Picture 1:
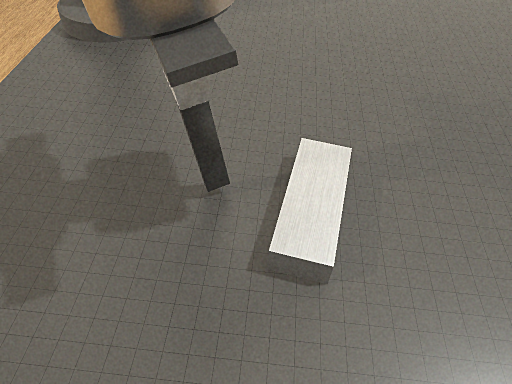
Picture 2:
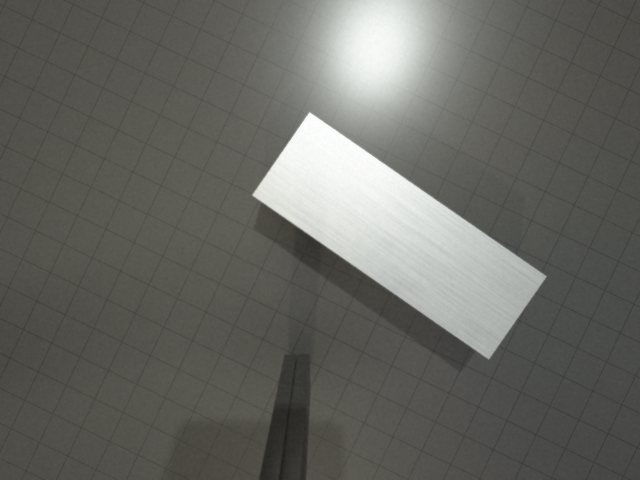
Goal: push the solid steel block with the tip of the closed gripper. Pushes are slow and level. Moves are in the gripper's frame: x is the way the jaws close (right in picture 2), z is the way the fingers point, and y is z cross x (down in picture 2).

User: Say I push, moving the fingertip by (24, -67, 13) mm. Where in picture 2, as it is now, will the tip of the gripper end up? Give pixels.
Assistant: (361, 180)

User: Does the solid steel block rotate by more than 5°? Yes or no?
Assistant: Yes

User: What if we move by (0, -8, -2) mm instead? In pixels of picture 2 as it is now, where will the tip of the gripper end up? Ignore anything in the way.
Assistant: (295, 352)

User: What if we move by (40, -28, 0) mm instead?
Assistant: (411, 294)

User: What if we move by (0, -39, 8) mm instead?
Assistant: (295, 259)
